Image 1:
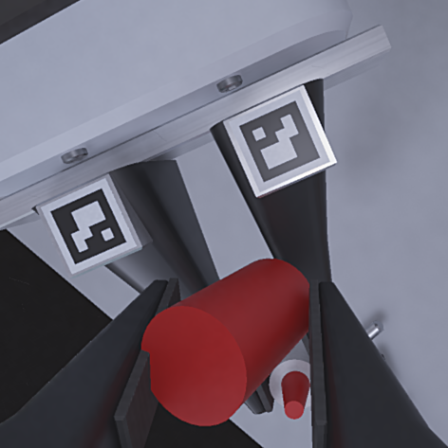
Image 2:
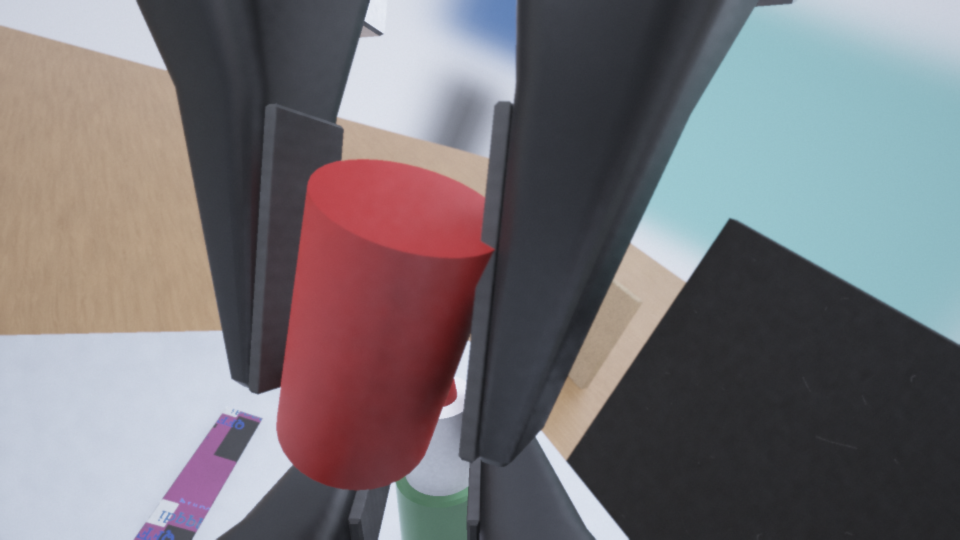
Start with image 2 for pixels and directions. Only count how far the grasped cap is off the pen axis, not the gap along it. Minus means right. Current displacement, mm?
11.9 mm

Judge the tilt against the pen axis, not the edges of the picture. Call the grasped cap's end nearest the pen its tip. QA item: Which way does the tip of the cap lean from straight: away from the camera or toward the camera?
The tip leans 11° away from the camera.

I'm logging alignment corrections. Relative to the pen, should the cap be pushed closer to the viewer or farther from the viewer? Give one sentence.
It should be pushed farther from the viewer.

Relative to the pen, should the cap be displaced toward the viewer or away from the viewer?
Away from the viewer

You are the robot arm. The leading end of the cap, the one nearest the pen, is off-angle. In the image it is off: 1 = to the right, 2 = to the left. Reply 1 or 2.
2
